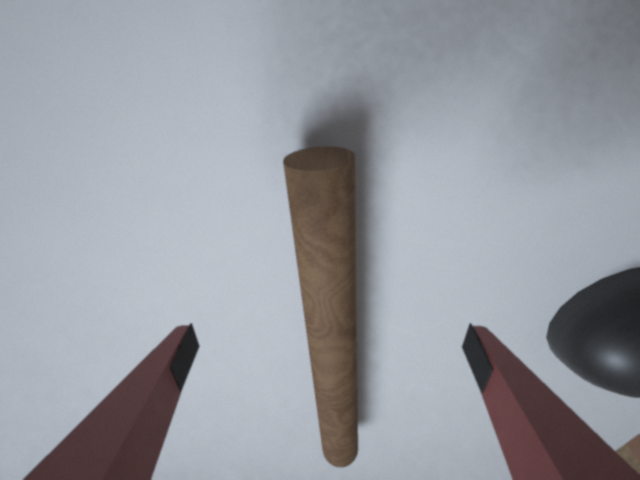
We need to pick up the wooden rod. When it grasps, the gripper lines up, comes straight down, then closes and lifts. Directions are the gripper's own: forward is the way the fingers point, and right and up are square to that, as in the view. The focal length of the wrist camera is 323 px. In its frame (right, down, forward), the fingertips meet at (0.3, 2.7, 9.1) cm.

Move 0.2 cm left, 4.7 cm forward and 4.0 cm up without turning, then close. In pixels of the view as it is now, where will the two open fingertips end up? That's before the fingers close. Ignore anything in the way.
(211, 144) and (437, 141)

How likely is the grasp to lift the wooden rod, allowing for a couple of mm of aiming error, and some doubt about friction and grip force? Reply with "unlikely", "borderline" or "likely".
borderline
